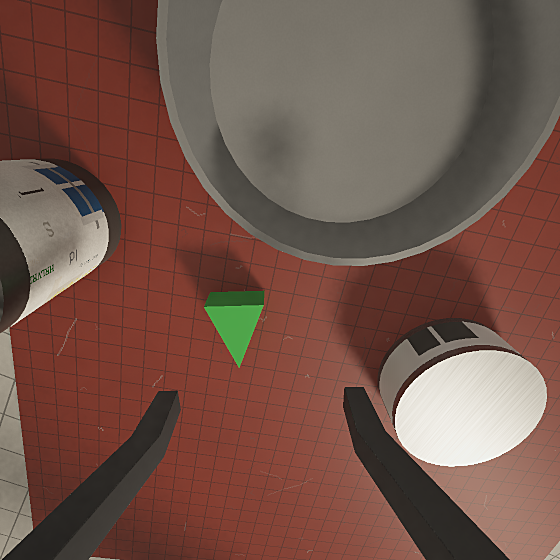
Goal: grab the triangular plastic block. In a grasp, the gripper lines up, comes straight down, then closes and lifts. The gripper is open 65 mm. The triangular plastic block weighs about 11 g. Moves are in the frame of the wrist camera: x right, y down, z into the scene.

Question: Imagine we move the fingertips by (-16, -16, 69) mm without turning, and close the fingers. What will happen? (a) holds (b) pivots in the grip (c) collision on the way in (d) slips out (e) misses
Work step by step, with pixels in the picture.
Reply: Open fingertips: (188, 332) and (295, 330)
Their height above the table: 6 mm
Way in: clear.
The fingers overlap it by 13 mm from their tips.
Width at the pads: 15 mm
Once gripped, the pads press on it about 20° from head-on.
Weight: about 11 g
Center of mass: (237, 319), 11 mm horizontally from the middle of where it's gripped
The pads can hold that.
Answer: a
